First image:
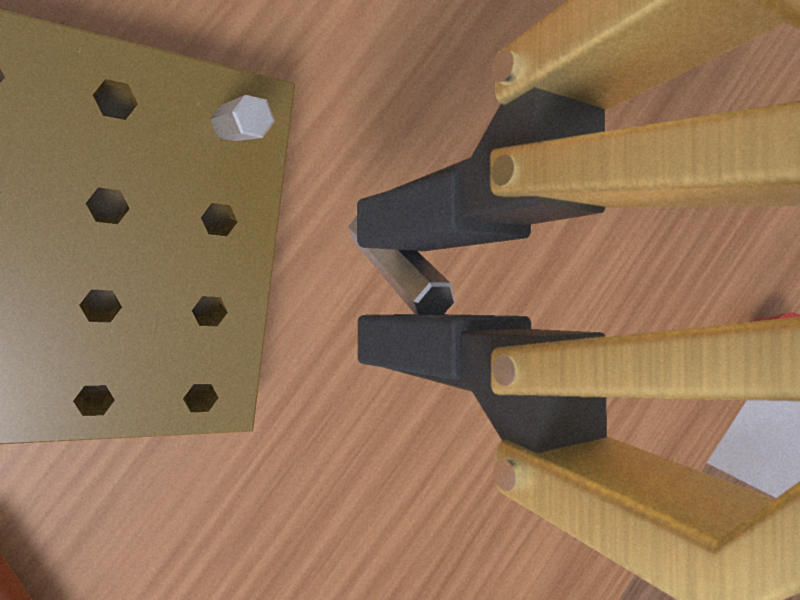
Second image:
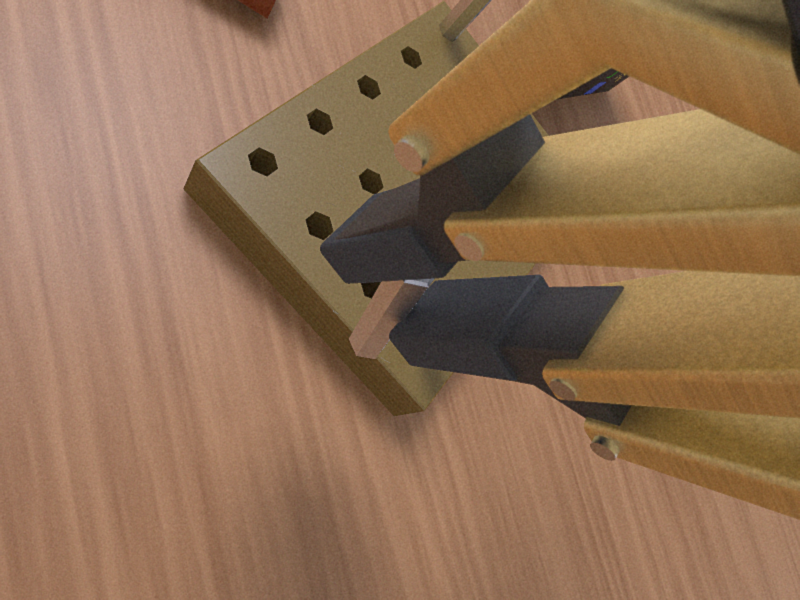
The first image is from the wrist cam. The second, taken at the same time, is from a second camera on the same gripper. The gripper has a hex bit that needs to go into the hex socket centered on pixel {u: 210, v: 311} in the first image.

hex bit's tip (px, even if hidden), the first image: (365,226)
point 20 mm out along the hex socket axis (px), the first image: (222,329)
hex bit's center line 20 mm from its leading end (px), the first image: (395,259)
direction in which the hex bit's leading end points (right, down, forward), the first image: [-0.40, -0.48, 0.78]
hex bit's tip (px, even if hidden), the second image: (366,343)
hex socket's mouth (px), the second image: (319,225)
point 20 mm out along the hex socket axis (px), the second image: (345,200)
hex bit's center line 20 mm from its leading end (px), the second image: (388,310)
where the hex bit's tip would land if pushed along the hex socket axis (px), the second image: (323,361)
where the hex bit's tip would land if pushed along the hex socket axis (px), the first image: (326,216)
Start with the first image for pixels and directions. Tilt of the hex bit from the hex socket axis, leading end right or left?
right
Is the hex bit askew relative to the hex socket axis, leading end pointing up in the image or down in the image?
up
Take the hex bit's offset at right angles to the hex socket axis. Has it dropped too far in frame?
No
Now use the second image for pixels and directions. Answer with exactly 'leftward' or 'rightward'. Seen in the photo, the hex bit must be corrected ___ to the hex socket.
leftward
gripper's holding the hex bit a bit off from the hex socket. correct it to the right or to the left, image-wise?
to the left
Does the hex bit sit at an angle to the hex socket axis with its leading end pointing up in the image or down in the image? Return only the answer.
down
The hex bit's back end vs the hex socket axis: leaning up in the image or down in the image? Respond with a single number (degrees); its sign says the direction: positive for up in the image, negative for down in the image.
10
